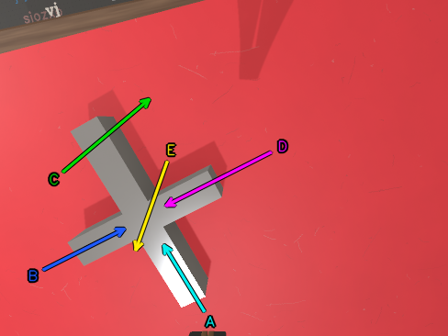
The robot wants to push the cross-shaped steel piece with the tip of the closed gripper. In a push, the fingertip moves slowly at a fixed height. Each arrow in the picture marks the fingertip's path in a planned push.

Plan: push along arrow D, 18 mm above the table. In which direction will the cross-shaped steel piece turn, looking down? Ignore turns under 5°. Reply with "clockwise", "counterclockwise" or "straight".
straight
